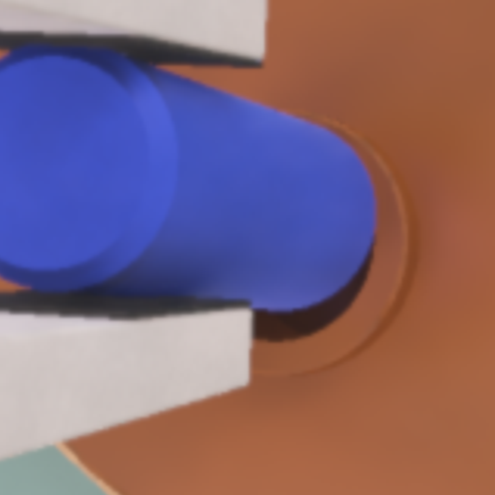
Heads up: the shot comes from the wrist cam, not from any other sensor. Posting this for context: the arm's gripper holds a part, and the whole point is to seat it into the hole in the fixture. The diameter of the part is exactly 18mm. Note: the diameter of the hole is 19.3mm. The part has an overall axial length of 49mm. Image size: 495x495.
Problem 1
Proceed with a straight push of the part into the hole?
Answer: No. Move the part 2.6 mm toward the bottom of the picture and 0.7 mm further from the camera. Then push it straight in.
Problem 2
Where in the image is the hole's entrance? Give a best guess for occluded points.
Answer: [277, 241]
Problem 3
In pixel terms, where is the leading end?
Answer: [289, 215]
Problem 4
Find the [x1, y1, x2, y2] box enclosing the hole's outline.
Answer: [181, 141, 374, 342]
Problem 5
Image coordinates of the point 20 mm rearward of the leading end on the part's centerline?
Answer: [207, 197]
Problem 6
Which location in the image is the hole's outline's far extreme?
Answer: [183, 222]
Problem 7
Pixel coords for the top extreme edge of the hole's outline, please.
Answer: [297, 143]
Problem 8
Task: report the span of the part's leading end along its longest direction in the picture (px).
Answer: 158 px
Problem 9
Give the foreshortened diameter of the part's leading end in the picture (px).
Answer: 150 px
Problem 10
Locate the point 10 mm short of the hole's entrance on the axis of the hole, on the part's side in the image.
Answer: [238, 234]
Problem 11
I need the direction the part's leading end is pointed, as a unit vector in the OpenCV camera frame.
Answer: [0.13, 0.07, 0.99]
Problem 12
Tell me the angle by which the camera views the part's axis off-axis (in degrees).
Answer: 20°
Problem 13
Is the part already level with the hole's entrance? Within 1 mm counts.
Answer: yes
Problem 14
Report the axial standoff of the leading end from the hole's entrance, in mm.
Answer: 0.2 mm
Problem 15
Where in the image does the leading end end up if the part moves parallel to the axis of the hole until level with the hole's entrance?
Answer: [289, 215]
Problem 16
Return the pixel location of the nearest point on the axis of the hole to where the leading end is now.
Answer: [276, 241]
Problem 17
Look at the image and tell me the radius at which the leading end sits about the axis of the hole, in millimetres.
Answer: 2.7 mm
